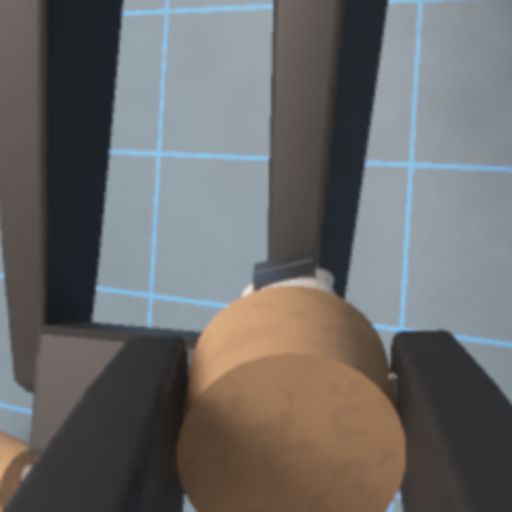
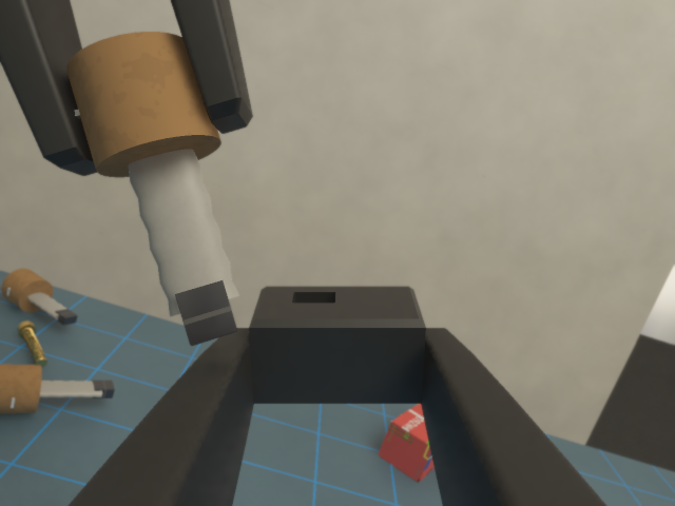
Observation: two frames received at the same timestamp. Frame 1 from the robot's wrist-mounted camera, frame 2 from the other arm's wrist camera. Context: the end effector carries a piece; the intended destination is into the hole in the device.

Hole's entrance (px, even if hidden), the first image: x=168, y=422
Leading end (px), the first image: x=287, y=273
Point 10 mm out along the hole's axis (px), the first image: x=135, y=431
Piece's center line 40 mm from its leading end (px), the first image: x=291, y=433
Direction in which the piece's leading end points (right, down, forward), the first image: [0.00, -0.28, 0.96]
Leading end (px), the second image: x=214, y=338
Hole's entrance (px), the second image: x=314, y=297
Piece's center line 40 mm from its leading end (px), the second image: x=140, y=87
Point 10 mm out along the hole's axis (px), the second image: x=313, y=245
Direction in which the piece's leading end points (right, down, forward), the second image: [0.29, 0.96, -0.02]
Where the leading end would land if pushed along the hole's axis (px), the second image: x=215, y=347
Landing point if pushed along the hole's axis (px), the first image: x=291, y=273

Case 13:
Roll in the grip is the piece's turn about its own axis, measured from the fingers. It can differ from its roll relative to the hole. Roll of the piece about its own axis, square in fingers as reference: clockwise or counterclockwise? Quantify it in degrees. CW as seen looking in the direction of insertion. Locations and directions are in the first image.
Counterclockwise, 13°

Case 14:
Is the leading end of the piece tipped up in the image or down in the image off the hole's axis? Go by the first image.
Up

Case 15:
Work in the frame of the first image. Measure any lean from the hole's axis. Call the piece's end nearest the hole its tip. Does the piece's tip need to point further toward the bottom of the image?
Yes

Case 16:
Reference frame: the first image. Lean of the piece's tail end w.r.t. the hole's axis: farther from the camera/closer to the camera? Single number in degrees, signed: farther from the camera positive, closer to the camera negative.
-13

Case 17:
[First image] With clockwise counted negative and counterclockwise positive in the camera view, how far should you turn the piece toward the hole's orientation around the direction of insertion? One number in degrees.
-15°

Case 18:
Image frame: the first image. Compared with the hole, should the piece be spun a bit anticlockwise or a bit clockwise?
clockwise

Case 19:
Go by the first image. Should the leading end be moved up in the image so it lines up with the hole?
No

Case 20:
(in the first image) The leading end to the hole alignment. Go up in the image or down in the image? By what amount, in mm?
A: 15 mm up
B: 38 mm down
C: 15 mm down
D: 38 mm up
C

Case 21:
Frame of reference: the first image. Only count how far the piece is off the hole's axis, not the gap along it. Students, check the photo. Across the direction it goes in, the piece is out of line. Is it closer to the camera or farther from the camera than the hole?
Closer

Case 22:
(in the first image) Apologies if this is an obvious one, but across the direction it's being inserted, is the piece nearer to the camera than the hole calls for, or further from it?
nearer

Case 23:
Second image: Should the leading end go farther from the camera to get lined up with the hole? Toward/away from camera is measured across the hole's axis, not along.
Yes

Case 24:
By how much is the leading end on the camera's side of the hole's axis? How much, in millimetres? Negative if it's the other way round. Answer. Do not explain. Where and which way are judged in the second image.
17
